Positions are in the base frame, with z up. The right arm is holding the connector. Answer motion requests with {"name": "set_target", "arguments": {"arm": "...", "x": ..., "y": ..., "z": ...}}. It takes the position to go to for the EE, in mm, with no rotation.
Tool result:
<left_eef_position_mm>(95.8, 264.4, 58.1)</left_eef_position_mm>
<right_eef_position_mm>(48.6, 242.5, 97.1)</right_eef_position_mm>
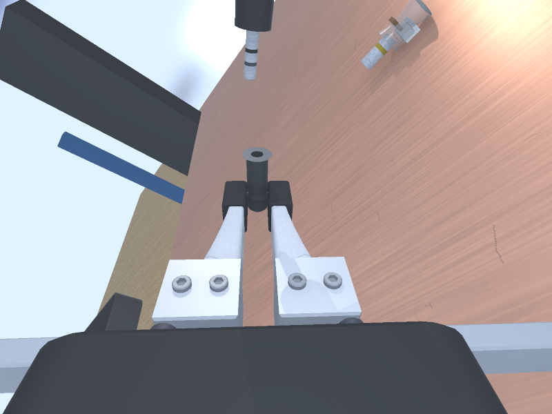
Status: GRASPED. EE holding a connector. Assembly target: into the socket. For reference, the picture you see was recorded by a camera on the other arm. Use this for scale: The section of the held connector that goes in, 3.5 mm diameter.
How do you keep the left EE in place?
{"name": "set_target", "arguments": {"arm": "left", "x": 95.8, "y": 264.4, "z": 58.1}}
